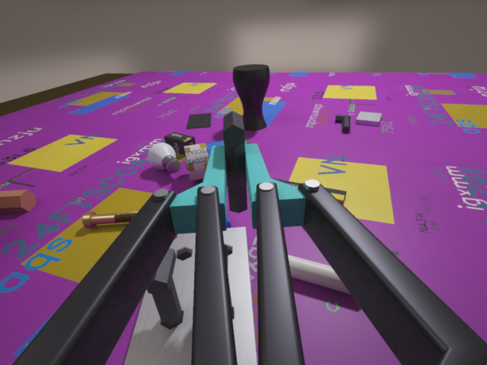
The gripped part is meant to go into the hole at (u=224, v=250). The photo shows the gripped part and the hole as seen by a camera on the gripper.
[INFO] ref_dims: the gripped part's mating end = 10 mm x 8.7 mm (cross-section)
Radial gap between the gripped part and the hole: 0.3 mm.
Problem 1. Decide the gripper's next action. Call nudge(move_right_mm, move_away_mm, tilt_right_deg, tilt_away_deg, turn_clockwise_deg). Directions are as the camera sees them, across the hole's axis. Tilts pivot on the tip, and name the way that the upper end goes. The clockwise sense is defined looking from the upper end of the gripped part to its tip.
nudge(-10.0, 11.8, -1, 0, 0)

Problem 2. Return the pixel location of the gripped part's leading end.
[238, 208]

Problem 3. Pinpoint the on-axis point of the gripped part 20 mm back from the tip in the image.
[236, 172]

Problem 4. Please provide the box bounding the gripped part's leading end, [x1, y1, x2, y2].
[230, 203, 246, 213]

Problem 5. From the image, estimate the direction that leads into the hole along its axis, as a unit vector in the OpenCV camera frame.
[0.06, 0.85, 0.52]

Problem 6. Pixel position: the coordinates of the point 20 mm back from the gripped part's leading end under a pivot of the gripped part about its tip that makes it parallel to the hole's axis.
[235, 172]
